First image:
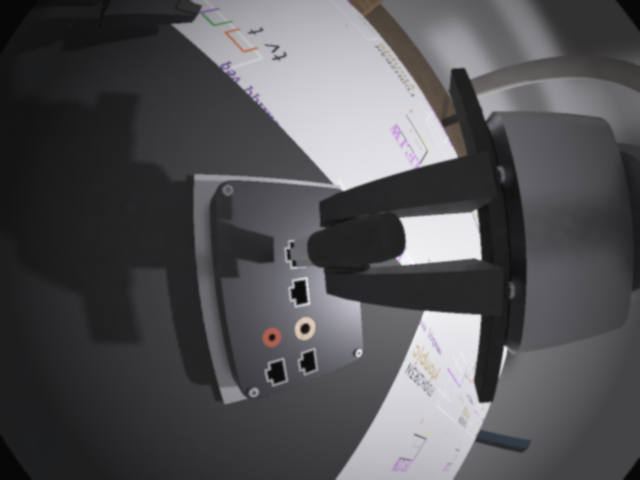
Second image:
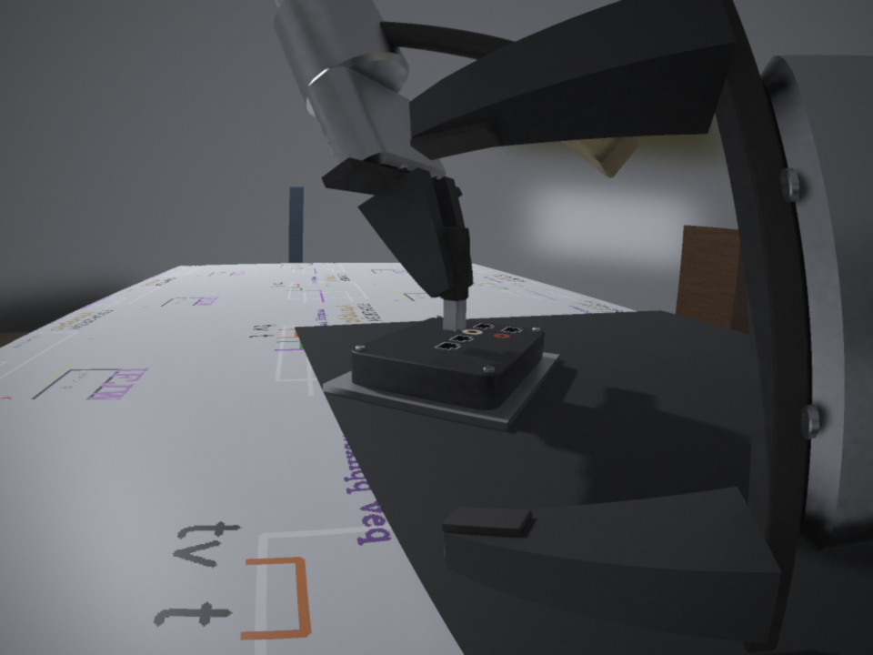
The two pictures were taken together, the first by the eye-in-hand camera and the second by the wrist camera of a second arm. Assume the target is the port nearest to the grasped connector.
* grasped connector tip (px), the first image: [301, 253]
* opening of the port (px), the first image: [297, 254]
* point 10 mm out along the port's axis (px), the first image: [308, 252]
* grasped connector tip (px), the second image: [453, 327]
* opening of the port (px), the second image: [447, 345]
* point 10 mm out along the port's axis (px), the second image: [447, 326]
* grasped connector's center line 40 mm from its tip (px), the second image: [455, 247]
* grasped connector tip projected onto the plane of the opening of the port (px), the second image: [452, 346]
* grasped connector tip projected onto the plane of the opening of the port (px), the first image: [291, 254]
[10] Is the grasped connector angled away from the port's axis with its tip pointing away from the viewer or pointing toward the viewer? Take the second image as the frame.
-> away
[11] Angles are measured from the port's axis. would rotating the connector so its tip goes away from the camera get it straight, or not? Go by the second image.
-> no
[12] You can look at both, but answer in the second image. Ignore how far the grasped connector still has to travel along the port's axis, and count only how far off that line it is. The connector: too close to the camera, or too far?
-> Too close
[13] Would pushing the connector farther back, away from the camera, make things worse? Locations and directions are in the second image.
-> No
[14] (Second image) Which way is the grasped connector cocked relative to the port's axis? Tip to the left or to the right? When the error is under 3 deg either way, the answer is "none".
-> none
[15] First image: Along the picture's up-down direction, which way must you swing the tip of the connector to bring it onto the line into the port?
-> Upward
